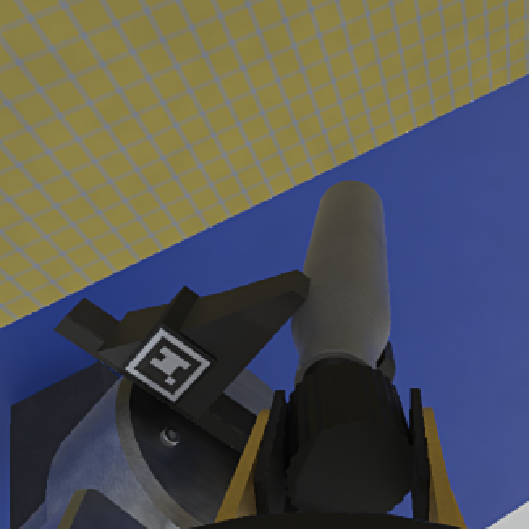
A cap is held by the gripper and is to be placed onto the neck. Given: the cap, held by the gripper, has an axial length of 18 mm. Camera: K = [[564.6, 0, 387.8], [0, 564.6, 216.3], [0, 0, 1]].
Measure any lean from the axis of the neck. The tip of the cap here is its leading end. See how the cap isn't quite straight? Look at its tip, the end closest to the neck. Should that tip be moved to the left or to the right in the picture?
Right
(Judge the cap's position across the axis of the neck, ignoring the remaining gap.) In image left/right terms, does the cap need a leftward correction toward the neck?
Yes
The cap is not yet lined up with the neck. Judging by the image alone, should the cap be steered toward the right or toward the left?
Toward the left
